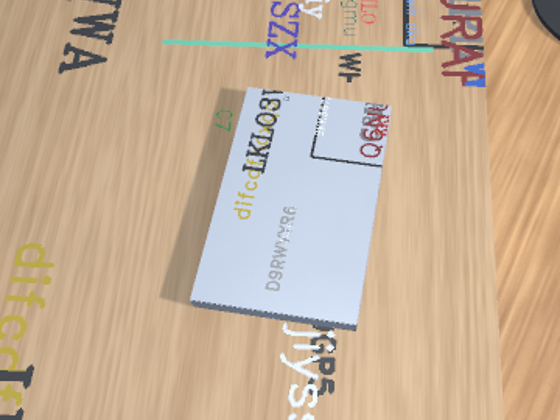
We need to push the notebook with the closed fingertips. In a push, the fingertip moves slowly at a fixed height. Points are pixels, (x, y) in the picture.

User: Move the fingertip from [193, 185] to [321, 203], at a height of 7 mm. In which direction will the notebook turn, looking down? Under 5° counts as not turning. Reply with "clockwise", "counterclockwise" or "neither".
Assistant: neither
